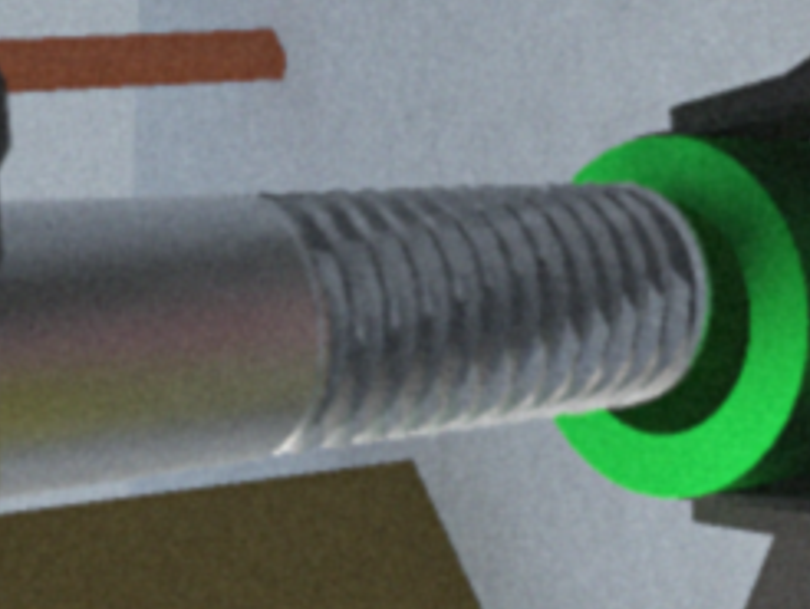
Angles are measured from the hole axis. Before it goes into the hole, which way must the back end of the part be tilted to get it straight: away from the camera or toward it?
The back end must be tilted 1.6° toward the camera.

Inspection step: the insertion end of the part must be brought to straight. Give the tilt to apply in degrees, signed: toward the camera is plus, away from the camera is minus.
-1.6°

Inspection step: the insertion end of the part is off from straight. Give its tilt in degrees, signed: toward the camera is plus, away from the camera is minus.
1.6°

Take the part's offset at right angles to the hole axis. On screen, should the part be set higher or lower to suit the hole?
lower
